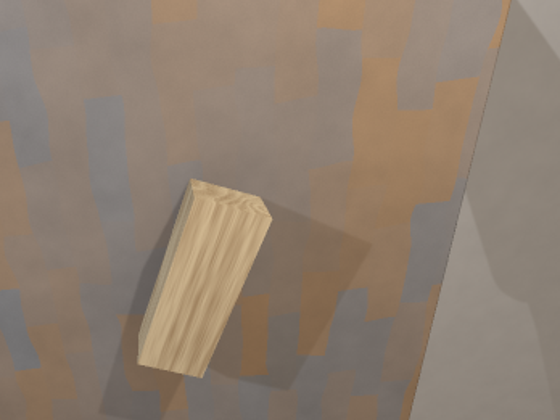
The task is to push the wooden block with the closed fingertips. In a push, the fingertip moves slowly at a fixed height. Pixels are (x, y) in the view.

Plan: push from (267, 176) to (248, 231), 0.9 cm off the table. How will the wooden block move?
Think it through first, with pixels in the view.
In the view, it goes mostly down.
The center of mass is at (196, 284). Projected to the push's height, it's at (195, 277).
The push's line passes right of the center of mass.
Pushing down, right of the center of mass, turns it clockwise.
Answer: It slides, and turns clockwise by about 5° (seen from above).
